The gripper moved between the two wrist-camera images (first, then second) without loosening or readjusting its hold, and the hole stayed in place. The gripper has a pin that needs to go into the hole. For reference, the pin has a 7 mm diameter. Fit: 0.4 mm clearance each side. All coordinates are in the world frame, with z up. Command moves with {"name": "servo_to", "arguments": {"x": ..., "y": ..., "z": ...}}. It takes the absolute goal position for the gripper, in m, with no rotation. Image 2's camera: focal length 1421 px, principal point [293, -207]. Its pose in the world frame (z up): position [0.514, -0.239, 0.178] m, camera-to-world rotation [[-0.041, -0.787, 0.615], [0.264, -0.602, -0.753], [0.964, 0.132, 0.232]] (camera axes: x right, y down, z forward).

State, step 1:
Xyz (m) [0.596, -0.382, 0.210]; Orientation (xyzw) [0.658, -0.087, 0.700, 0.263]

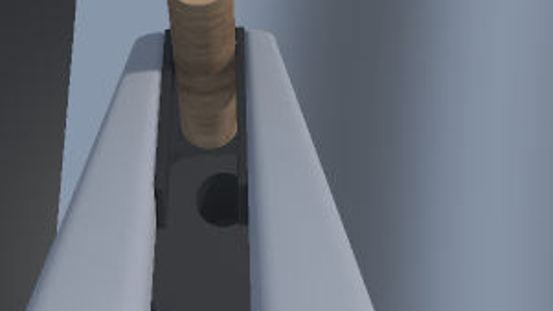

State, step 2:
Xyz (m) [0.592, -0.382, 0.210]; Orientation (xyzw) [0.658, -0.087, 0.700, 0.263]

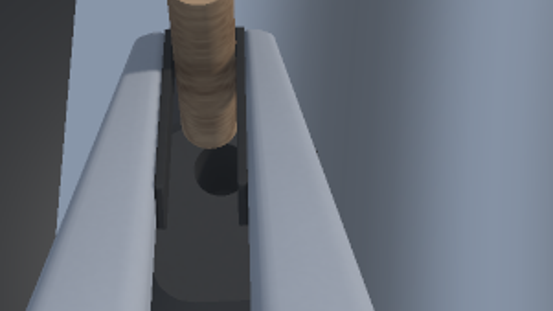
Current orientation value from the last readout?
[0.658, -0.087, 0.700, 0.263]

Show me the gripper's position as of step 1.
[0.596, -0.382, 0.210]

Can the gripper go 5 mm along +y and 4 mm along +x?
{"name": "servo_to", "arguments": {"x": 0.596, "y": -0.377, "z": 0.210}}
